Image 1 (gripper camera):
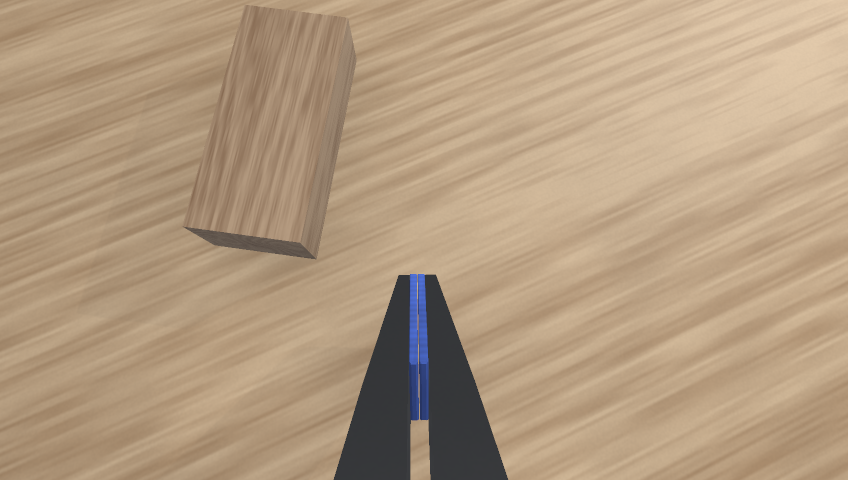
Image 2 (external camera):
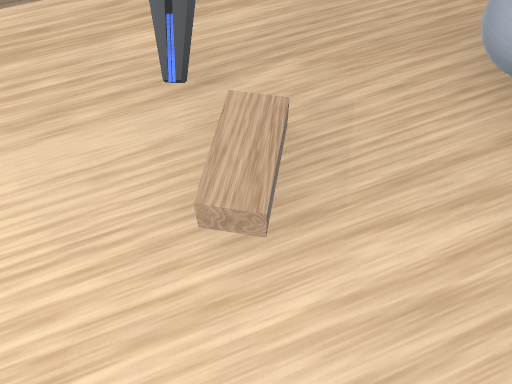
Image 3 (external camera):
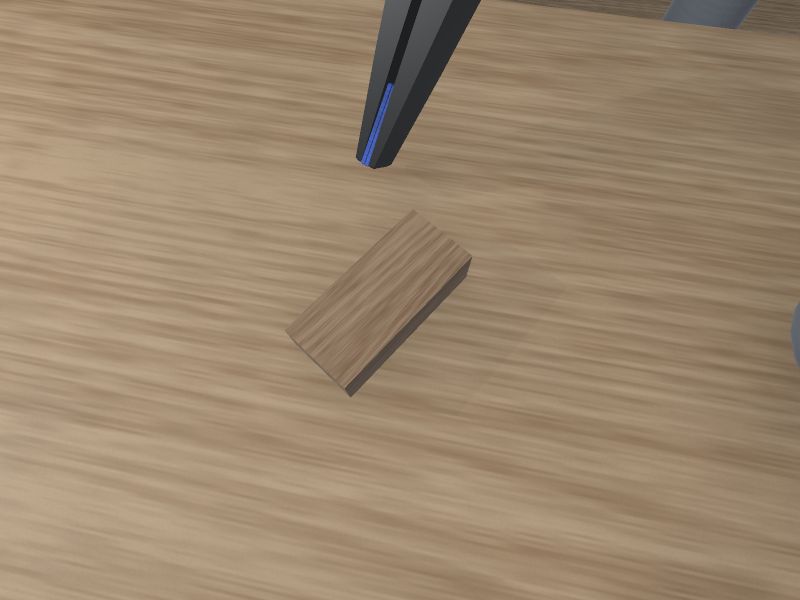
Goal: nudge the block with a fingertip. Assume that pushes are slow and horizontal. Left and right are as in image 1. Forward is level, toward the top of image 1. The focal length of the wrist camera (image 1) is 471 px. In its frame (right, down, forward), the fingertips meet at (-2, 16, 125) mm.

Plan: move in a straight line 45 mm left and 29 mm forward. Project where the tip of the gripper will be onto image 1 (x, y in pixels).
(256, 196)

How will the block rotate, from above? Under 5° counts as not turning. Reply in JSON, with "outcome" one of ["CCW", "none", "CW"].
{"outcome": "CW"}
